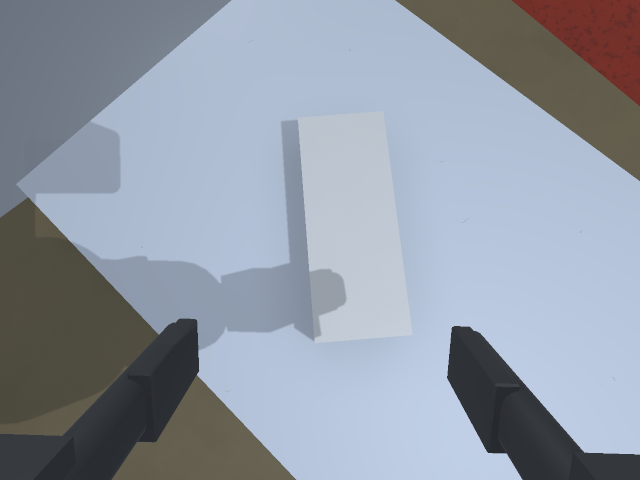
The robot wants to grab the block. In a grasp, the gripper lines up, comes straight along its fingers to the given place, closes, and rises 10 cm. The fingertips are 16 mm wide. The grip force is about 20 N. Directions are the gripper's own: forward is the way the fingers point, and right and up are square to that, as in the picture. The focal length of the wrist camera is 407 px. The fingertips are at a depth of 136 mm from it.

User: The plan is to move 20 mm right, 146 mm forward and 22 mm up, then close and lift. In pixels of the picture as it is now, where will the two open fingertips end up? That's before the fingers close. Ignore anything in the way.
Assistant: [293, 219] and [418, 222]

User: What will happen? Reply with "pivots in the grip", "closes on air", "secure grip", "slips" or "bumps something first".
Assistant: secure grip

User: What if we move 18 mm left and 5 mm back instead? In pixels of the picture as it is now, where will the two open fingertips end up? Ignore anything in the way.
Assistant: [137, 351] and [397, 359]

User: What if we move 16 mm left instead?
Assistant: [151, 344] and [401, 351]
